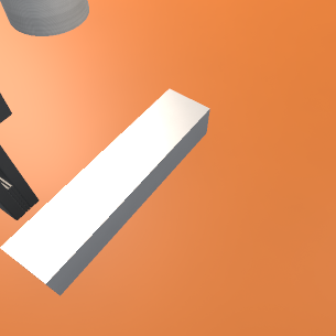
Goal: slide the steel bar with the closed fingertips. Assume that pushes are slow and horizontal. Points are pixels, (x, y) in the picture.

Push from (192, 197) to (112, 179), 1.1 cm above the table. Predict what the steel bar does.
It slides along with almost no turn.
